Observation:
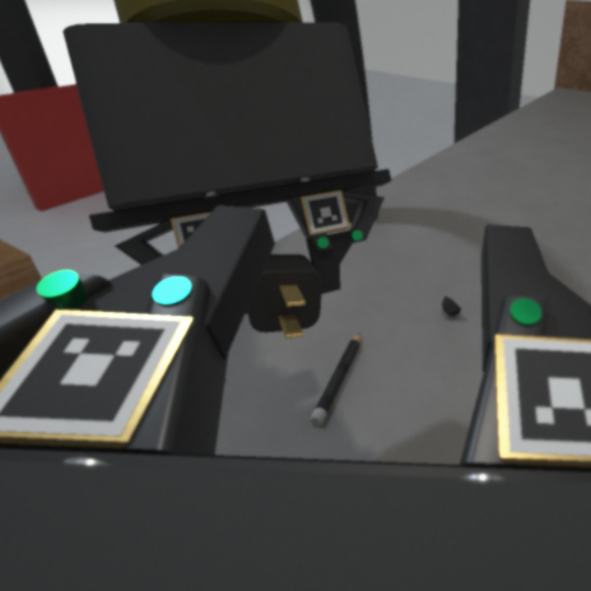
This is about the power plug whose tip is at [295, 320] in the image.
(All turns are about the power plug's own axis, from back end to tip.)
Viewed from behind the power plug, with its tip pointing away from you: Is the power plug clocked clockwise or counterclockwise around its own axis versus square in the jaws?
counterclockwise

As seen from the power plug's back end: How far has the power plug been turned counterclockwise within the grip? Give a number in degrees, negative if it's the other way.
12.6

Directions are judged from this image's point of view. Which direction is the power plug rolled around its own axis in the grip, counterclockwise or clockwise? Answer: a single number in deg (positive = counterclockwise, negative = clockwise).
-12.6

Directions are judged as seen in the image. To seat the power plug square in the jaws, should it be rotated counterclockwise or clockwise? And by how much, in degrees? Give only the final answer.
12.6 degrees counterclockwise
